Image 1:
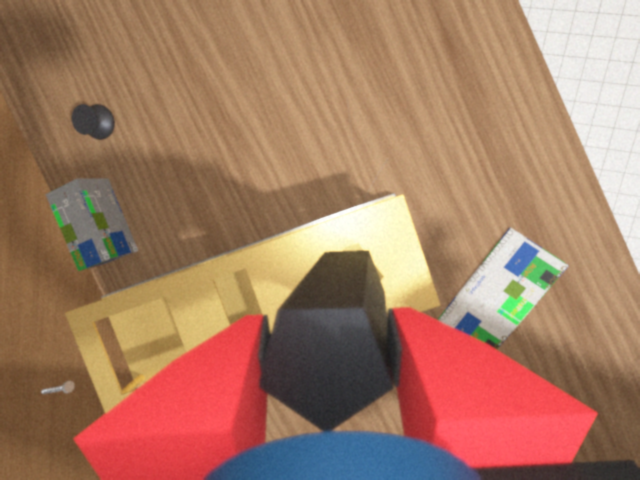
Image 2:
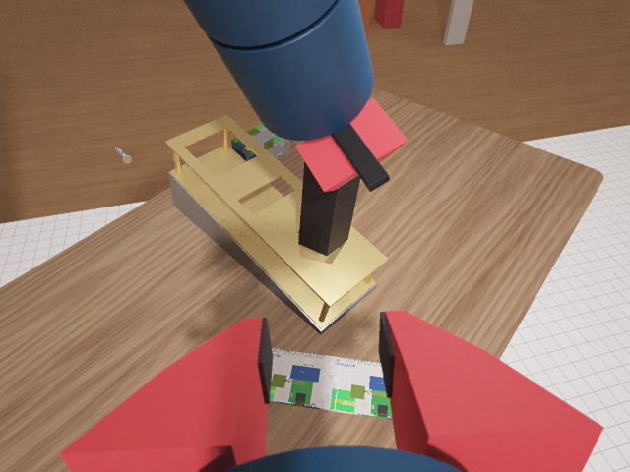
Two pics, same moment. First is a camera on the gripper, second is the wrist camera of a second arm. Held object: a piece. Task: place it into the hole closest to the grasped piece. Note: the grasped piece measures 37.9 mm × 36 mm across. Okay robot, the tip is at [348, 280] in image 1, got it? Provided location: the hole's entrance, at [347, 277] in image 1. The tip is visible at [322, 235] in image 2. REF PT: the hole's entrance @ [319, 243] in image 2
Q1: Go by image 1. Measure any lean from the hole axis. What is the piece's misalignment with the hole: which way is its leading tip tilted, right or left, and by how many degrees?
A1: Right, 6 degrees
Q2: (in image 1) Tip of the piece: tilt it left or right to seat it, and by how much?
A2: Left by 6°
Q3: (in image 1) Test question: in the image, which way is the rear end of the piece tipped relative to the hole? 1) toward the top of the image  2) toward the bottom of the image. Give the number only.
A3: 2
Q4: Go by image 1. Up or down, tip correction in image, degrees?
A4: Down 2°
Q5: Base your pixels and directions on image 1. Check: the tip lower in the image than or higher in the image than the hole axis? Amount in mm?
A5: 0.0 mm
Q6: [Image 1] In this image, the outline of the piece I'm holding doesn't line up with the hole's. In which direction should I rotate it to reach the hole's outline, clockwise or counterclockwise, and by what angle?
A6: Counterclockwise, 16°.
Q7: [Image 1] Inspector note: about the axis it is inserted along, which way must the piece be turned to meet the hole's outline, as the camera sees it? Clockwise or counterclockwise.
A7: counterclockwise
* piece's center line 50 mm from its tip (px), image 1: [340, 308]
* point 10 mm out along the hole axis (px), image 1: [348, 280]
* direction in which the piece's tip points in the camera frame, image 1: [0.14, -0.12, 0.98]
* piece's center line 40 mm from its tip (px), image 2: [327, 197]
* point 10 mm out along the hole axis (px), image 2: [321, 236]
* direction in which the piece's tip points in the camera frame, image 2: [-0.08, 0.65, 0.75]
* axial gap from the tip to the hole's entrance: 10.5 mm
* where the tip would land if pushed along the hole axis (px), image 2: [319, 243]
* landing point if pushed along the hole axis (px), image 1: [347, 277]
